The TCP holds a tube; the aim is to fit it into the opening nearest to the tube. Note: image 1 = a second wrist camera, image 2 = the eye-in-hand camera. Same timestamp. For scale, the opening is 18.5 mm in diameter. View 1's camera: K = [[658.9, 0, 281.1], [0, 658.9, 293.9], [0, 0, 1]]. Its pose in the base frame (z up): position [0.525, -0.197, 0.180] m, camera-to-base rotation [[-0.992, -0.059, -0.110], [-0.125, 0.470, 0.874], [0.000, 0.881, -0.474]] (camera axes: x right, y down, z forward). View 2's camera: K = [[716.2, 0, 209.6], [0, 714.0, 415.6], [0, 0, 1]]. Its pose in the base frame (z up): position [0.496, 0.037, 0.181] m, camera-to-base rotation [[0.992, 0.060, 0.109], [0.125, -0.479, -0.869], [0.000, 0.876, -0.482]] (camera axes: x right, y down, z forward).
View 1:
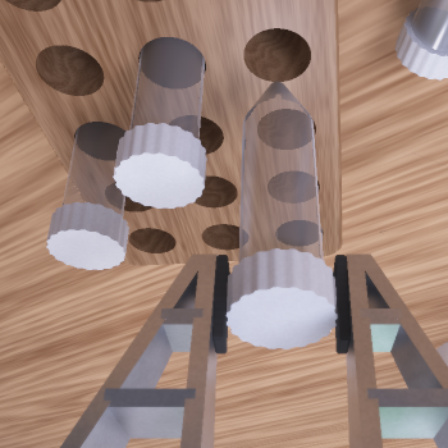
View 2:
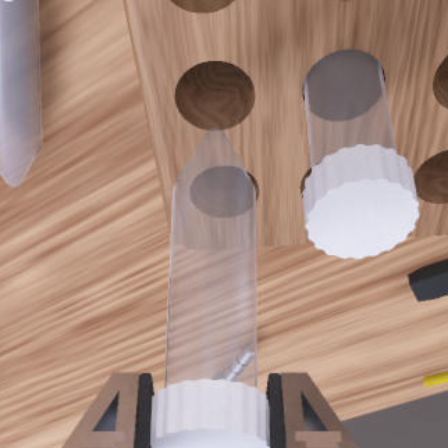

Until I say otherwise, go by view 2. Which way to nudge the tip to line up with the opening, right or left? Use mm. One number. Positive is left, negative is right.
0.0
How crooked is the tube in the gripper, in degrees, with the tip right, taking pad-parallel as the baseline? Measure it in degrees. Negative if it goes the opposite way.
1
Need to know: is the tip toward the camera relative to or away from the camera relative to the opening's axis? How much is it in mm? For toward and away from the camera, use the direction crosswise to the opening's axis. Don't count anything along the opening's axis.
Away, 0.3 mm
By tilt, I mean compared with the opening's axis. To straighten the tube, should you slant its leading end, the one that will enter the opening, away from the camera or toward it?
away
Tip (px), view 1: [277, 88]
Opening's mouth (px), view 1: [277, 56]
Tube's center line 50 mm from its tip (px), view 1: [280, 231]
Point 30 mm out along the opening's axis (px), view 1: [277, 141]
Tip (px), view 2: [215, 135]
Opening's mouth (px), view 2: [215, 97]
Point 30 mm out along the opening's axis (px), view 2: [215, 191]
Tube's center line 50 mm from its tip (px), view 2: [211, 335]
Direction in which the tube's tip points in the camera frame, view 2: [0.02, -0.93, 0.36]
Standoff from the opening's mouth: 12.3 mm
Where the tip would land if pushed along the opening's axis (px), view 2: [215, 98]
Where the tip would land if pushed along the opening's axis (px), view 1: [277, 55]
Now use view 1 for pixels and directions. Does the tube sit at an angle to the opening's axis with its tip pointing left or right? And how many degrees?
Left, 1°
